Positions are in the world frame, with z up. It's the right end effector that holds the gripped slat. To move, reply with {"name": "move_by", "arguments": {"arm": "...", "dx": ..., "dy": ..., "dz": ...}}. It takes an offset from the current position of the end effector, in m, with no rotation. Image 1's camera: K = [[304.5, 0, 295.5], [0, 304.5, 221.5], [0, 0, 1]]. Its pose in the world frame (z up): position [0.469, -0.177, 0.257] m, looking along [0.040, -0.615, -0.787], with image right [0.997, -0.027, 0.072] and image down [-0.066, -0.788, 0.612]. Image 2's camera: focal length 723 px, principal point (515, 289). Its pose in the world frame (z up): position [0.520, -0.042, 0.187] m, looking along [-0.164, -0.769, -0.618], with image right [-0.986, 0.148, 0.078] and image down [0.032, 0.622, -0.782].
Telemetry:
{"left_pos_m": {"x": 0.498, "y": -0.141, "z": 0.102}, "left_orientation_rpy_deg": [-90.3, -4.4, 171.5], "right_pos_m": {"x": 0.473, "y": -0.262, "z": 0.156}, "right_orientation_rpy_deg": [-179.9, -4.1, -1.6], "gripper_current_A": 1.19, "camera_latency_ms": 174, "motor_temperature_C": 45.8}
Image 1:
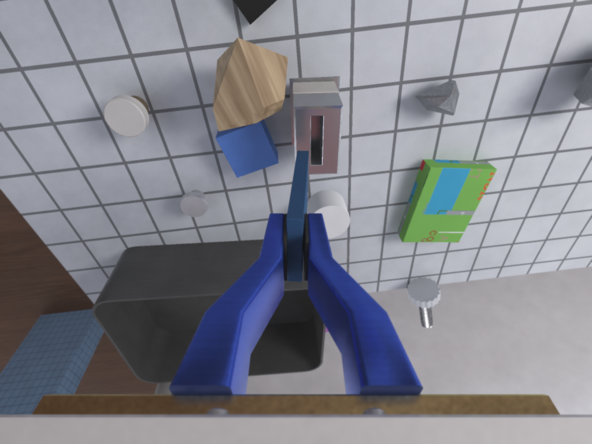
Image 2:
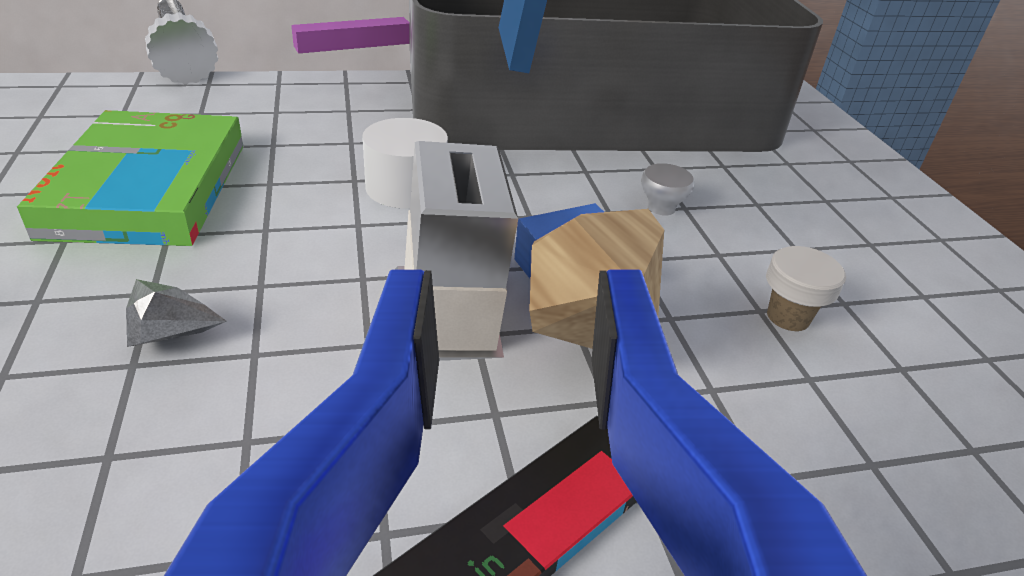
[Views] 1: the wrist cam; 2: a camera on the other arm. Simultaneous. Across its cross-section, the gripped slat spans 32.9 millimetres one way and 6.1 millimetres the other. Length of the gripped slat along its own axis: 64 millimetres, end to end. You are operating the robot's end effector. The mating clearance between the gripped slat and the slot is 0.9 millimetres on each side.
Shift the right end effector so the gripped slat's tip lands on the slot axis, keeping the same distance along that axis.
{"name": "move_by", "arguments": {"arm": "right", "dx": 0.010, "dy": 0.002, "dz": 0.001}}
